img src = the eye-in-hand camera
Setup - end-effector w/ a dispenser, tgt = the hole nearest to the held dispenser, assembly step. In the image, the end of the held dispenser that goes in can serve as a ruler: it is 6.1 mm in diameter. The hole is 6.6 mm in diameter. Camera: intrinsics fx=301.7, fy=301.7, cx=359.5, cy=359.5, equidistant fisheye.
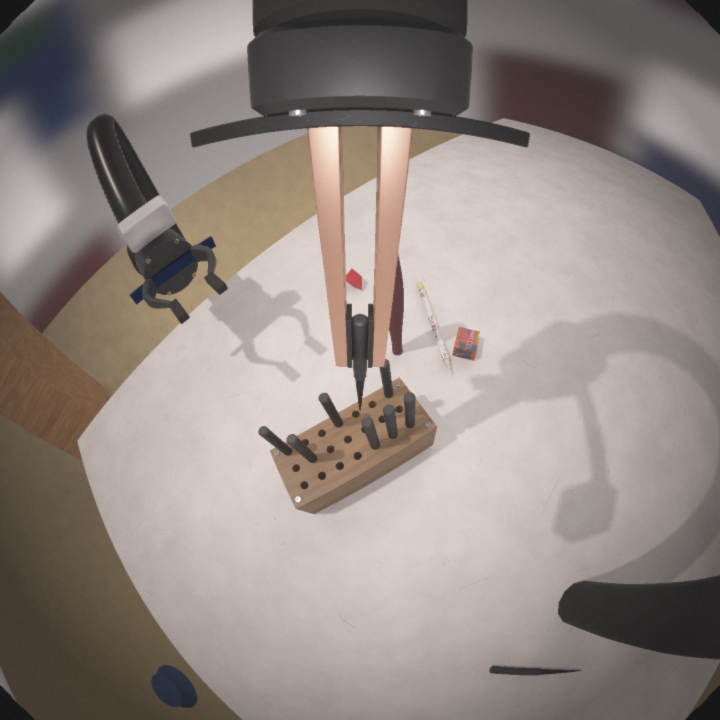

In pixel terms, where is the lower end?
(360, 409)
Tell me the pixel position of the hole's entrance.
(365, 429)
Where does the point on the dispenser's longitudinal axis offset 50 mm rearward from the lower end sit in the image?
(360, 370)
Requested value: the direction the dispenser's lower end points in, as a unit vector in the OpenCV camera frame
[0.00, 0.57, 0.82]
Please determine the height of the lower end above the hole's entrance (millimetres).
27.9 mm
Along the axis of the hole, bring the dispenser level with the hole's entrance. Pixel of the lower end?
(365, 424)
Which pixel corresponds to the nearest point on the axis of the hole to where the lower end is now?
(359, 415)
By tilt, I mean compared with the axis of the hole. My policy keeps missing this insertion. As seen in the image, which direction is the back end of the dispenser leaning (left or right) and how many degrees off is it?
Right, 8.6 degrees
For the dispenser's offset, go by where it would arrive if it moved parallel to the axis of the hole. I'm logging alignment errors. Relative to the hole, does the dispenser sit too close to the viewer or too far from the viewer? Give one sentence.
It sits too far from the viewer.
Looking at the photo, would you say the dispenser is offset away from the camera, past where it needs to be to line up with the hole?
Yes
